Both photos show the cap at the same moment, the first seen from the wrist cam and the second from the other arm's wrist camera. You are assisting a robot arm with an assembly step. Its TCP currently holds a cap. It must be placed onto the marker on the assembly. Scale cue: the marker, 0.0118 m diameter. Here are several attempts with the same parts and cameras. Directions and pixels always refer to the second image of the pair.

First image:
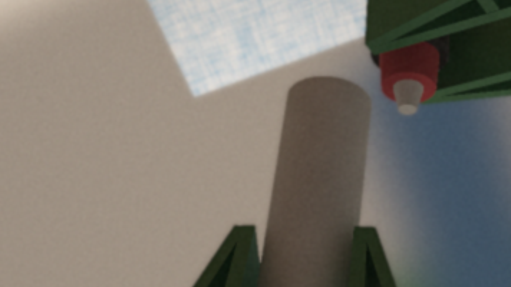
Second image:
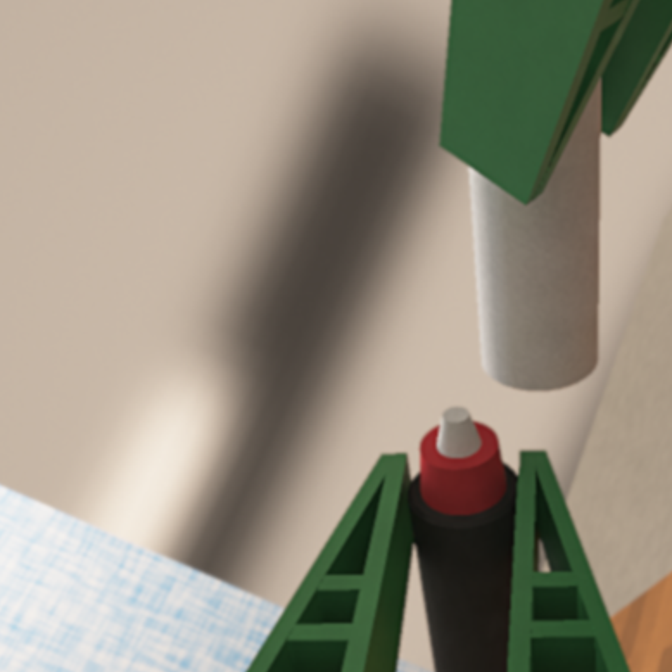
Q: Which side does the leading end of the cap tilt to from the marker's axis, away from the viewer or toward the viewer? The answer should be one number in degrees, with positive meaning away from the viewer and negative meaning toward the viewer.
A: -2

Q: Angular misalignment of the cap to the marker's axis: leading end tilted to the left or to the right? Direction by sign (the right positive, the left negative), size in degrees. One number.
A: -1

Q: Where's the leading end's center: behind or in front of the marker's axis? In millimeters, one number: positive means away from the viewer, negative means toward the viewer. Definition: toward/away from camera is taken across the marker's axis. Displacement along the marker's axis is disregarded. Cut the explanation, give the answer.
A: 9.5
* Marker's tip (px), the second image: (455,414)

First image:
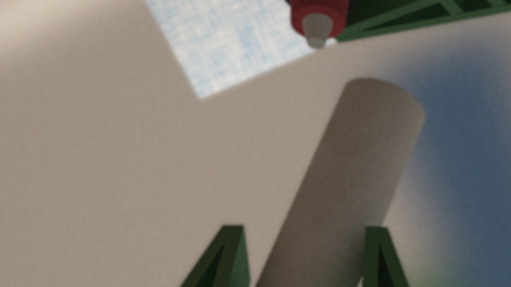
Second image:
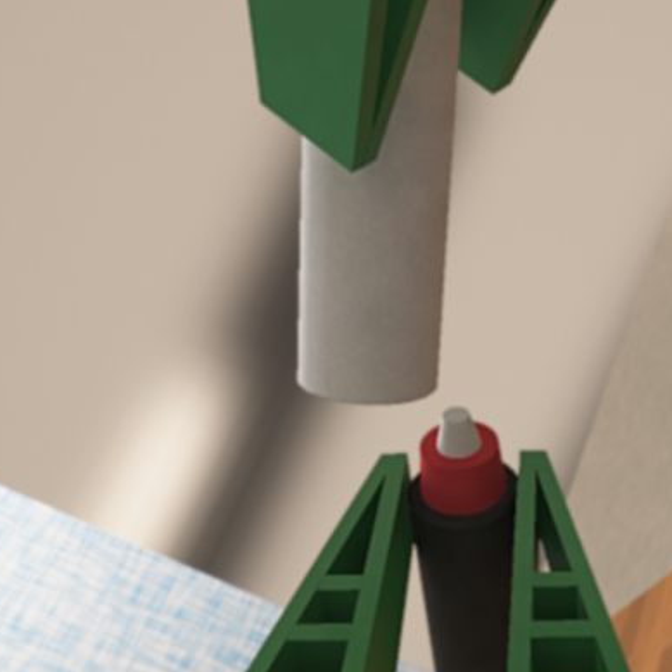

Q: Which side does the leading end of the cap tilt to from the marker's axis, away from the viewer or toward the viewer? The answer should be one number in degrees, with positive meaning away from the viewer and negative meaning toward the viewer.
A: -17

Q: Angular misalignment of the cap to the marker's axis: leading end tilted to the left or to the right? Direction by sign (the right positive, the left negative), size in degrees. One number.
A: -11

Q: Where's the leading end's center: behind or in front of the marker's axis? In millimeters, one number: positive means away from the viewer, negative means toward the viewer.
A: -8.6
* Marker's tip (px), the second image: (455,414)
